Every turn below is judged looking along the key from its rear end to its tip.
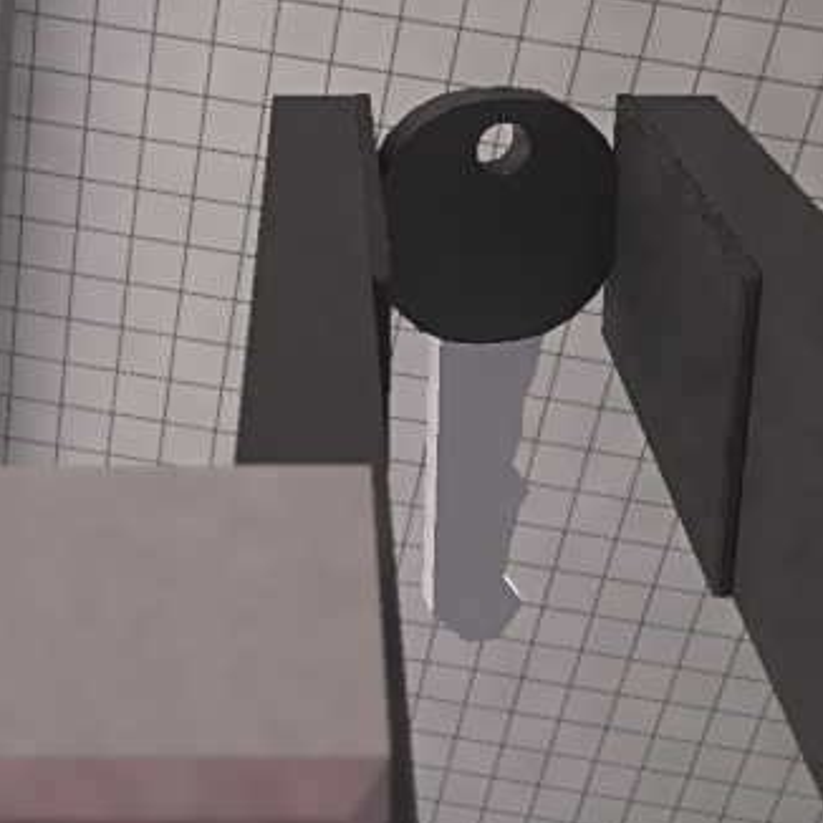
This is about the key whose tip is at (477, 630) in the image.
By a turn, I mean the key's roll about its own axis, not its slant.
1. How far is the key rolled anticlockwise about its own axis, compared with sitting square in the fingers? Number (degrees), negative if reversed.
12
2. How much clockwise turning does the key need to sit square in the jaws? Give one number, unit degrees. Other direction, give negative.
12
